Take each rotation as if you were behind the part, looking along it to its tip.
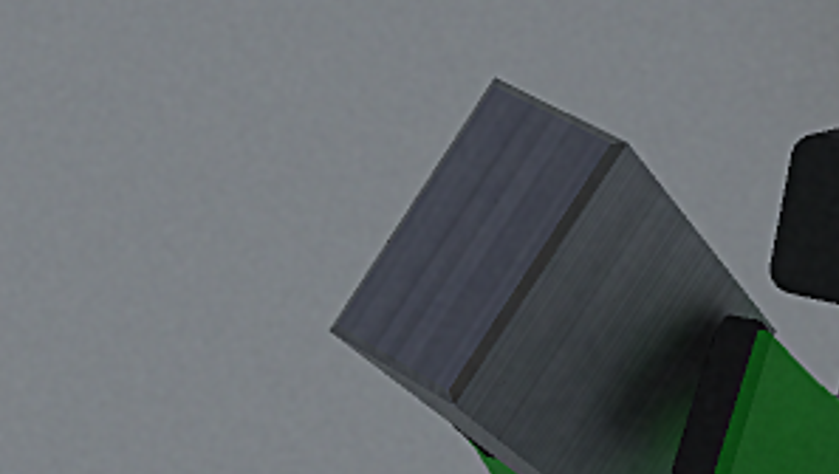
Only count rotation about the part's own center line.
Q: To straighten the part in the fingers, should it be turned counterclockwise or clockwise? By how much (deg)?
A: 17° clockwise
